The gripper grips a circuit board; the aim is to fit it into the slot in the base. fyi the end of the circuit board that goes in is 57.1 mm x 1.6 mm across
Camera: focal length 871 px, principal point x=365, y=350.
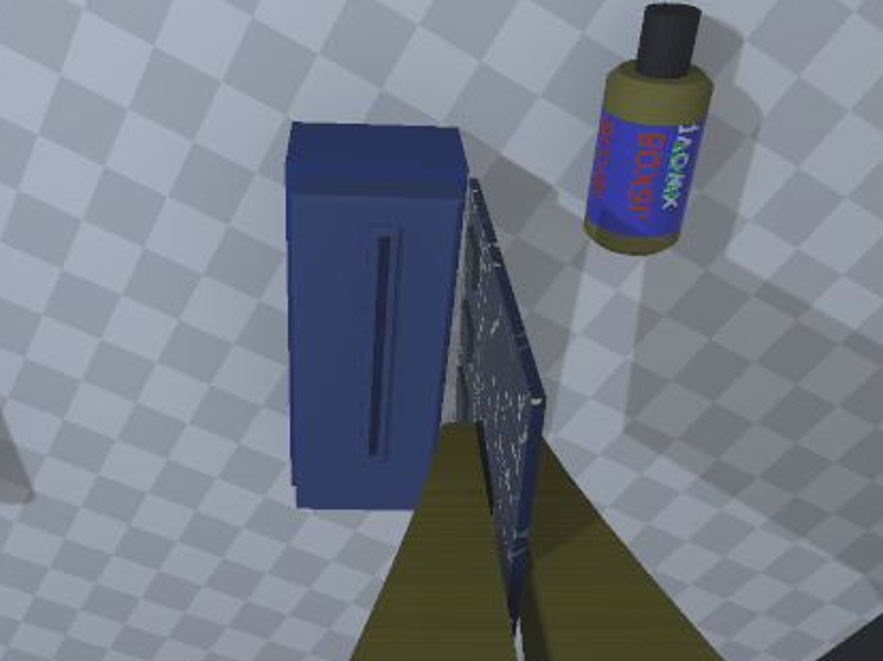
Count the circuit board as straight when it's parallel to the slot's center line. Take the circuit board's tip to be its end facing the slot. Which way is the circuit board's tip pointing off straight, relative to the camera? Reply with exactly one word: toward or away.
away

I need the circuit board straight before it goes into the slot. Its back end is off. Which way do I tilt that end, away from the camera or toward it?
Away from the camera.

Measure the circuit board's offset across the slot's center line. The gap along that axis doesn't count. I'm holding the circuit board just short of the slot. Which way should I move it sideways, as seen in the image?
Left.

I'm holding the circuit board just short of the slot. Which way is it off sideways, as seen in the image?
Right.

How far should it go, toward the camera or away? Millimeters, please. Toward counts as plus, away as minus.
-15 mm

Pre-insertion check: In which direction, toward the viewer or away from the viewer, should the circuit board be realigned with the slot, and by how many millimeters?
Away from the viewer, 15 mm

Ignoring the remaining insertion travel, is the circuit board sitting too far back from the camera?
No.

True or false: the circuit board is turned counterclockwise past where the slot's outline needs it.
True

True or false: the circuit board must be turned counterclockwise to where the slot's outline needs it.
False
